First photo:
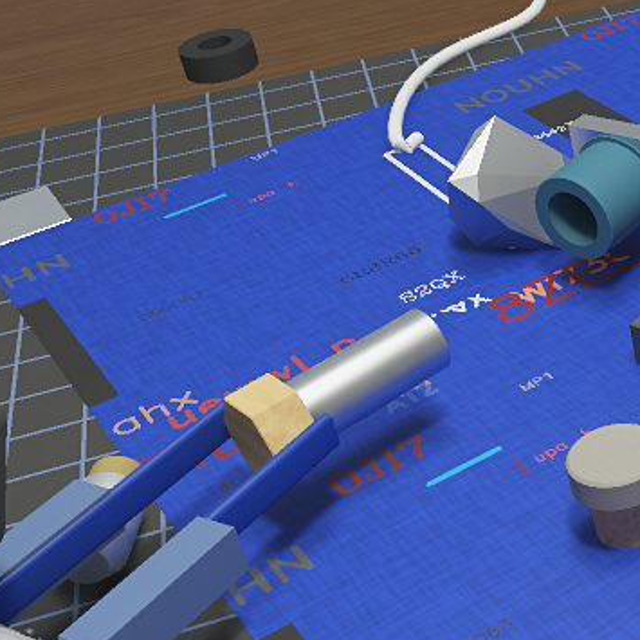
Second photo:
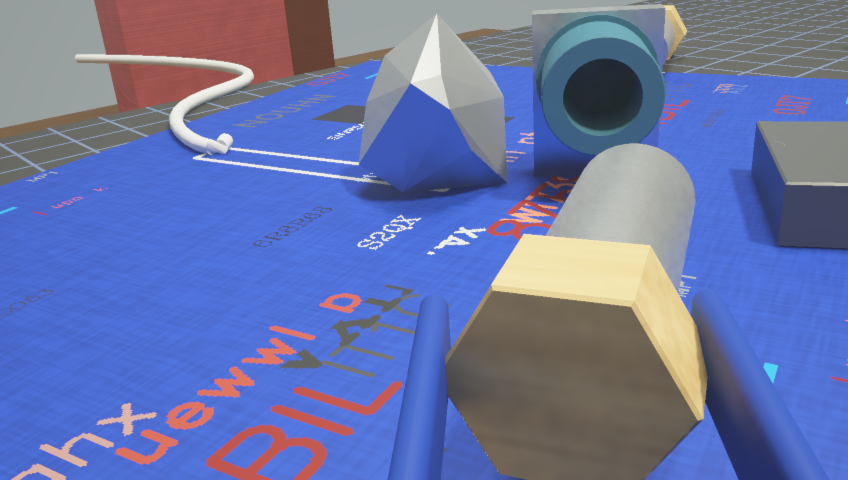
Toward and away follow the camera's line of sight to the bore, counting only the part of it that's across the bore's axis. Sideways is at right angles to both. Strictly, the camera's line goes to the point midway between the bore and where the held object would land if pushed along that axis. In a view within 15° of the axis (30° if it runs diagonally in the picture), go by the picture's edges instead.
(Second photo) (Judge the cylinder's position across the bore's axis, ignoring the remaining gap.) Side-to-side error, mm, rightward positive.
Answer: 1.0 mm

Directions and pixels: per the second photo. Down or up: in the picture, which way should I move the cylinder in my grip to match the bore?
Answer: up

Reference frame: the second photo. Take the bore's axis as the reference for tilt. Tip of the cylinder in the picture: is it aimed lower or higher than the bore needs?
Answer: higher

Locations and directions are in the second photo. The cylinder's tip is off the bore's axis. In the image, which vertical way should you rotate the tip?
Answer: Down

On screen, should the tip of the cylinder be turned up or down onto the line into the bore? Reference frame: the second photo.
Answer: down

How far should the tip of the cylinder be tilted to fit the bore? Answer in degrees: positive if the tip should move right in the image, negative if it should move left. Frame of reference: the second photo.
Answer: -13°

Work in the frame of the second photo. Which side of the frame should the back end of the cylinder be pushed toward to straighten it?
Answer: Right

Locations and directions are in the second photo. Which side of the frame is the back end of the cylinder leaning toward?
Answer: Left
